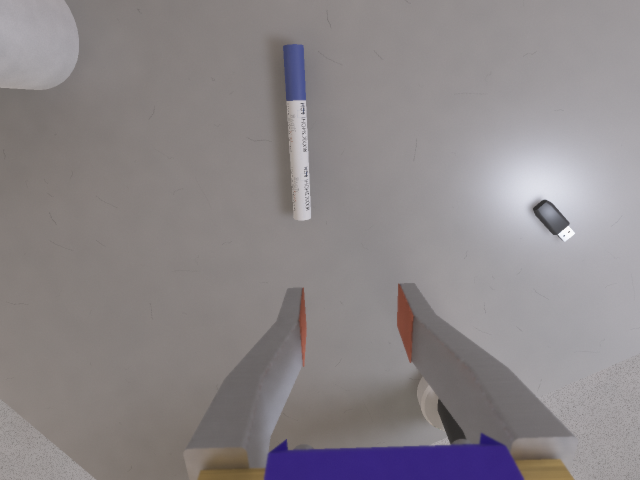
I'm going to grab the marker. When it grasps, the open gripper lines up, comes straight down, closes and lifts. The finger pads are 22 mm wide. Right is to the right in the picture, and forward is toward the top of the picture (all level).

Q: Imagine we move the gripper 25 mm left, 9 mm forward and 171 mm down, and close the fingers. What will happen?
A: It's held firmly, and lifts cleanly.
